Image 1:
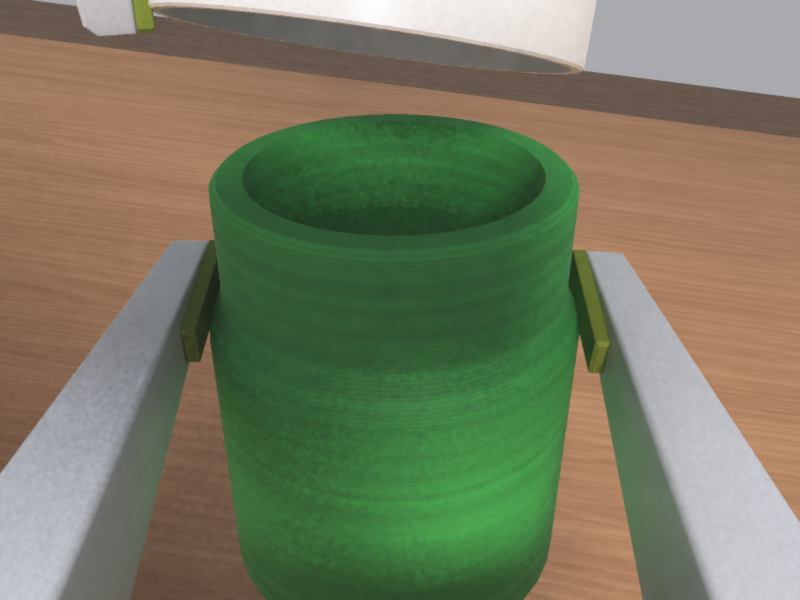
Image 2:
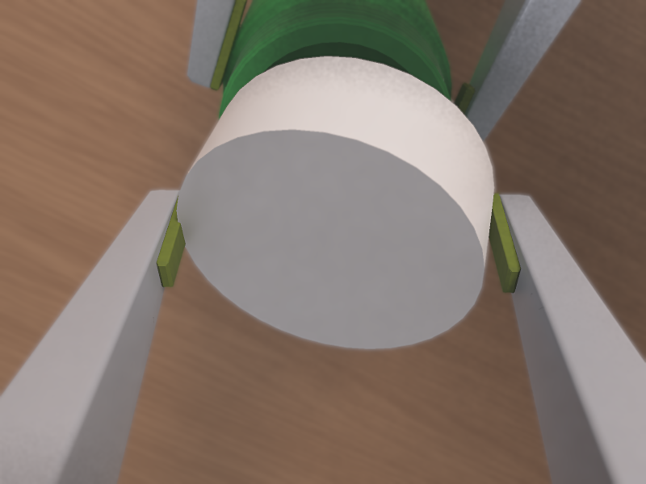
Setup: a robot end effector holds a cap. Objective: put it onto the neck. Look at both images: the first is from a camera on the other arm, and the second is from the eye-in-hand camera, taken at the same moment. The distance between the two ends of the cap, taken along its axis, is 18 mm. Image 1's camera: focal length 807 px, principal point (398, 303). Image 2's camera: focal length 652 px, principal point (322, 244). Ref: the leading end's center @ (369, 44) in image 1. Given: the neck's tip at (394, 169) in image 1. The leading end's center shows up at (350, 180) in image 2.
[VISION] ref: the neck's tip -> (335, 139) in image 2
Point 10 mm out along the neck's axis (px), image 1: (393, 90)
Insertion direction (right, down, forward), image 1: [0.00, 0.86, 0.52]
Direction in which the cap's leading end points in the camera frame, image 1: [-0.13, 0.96, 0.24]
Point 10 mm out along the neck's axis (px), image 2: (334, 162)
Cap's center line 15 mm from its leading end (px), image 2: (329, 241)
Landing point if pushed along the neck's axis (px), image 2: (349, 142)
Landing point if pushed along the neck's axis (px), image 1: (371, 170)
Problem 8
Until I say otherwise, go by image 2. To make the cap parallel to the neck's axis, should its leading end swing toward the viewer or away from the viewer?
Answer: Away
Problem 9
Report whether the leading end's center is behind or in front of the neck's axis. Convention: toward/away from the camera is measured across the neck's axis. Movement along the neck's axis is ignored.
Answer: Behind
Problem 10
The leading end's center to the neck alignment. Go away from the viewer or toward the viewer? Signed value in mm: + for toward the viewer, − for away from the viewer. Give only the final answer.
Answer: 1
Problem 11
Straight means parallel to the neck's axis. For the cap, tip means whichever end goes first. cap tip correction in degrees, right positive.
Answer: -13
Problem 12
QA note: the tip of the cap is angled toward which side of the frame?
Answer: Right
